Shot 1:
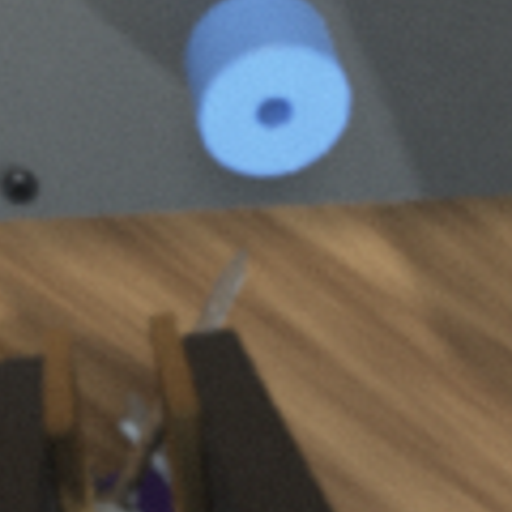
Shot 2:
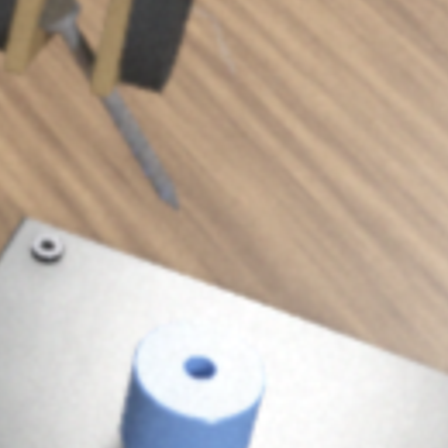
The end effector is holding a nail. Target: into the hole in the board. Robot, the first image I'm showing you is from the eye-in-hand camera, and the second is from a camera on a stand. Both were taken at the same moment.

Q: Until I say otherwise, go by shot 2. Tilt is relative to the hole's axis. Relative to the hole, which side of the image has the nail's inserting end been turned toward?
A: Right
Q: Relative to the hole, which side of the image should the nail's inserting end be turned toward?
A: Left
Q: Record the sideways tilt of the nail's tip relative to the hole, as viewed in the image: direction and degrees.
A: Right, 30°
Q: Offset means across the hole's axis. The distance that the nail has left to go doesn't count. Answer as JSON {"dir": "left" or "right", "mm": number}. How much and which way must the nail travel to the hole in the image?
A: {"dir": "right", "mm": 6.1}
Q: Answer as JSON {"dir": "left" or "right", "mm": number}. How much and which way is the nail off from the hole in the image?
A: {"dir": "left", "mm": 6.1}
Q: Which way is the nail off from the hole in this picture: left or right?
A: left
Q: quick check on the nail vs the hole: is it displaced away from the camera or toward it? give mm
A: away from the camera, 1.0 mm
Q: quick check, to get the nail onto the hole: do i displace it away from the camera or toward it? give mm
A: toward the camera, 1.0 mm
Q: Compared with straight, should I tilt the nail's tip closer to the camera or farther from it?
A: Closer to the camera.
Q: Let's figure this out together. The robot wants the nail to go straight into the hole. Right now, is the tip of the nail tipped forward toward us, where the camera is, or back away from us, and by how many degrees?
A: Back away from us, 9 degrees.
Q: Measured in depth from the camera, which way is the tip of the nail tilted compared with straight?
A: Away from the camera
